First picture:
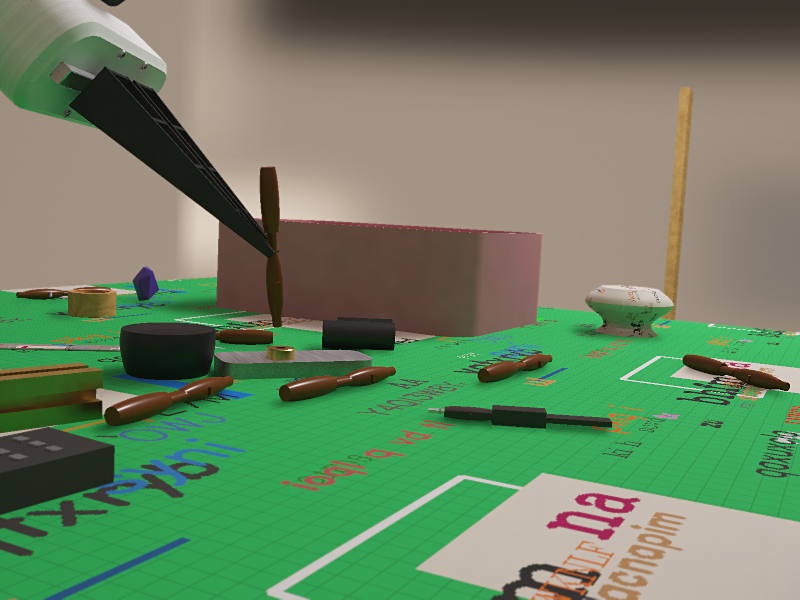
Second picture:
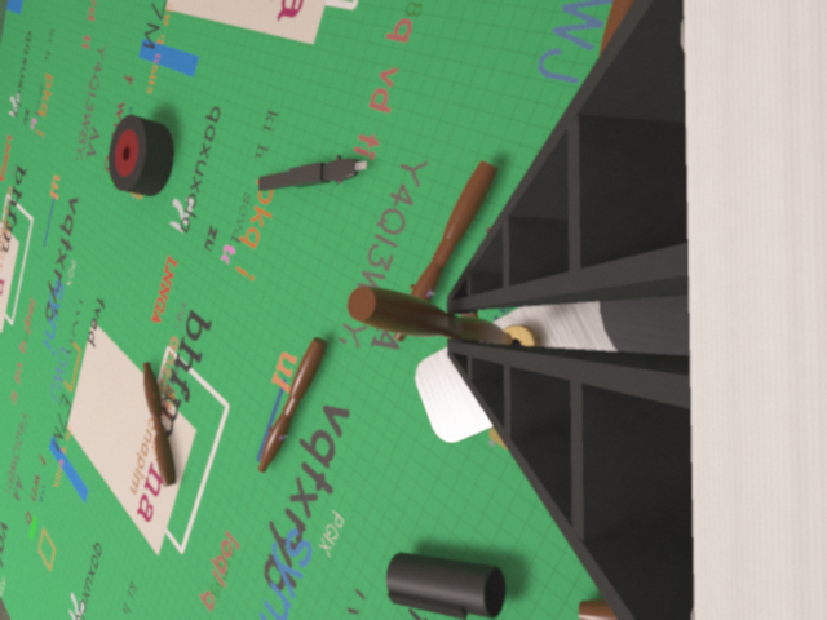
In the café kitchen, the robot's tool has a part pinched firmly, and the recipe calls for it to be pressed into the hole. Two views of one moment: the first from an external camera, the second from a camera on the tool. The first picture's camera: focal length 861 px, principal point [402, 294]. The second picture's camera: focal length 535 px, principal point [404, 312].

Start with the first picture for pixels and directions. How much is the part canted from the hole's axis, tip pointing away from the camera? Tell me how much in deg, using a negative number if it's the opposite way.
6
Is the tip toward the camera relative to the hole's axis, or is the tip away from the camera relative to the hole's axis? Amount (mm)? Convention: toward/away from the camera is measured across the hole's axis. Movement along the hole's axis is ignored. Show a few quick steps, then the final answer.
The first picture: tip at [277, 326], hole at [280, 347]
The second picture: tip at [505, 339], hole at [515, 345]
Let g be the gap along the axis, d the offset away from the first picture's camera, and s the offset to the right in the first picture
s ≈ -2.4 mm
In the first picture it looks 11.3 mm out along the axis: 0.99 g + 0.16 d = 11.3
In the second picture it looks -2.3 mm across the axis (down is positive): 1.0 d + 0.08 s = -2.3
Solving: g = 11.8 mm, d = -2.1 mm
Answer: Toward, 2.1 mm
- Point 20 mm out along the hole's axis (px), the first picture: [282, 310]
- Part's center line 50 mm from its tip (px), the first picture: [271, 233]
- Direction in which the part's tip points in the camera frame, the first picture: [0.03, 0.98, 0.20]
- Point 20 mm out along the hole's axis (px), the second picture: [489, 347]
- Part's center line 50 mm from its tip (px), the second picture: [437, 322]
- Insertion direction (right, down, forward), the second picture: [0.59, 0.02, 0.80]
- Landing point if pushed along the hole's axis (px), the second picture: [520, 338]
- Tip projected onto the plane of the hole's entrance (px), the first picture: [276, 348]
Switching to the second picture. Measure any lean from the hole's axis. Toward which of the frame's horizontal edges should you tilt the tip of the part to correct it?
Toward the top edge
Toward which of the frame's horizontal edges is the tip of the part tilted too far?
Toward the bottom edge
